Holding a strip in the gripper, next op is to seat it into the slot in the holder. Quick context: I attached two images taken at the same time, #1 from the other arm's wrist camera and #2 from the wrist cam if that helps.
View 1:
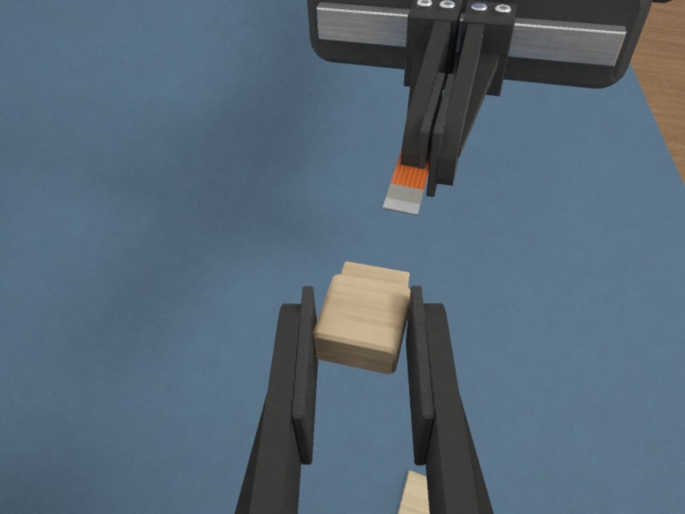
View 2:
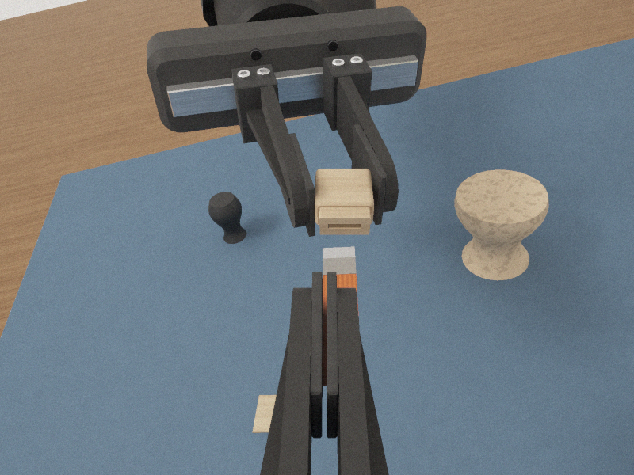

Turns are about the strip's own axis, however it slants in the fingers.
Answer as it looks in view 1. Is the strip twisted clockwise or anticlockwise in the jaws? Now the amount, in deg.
3.8° clockwise
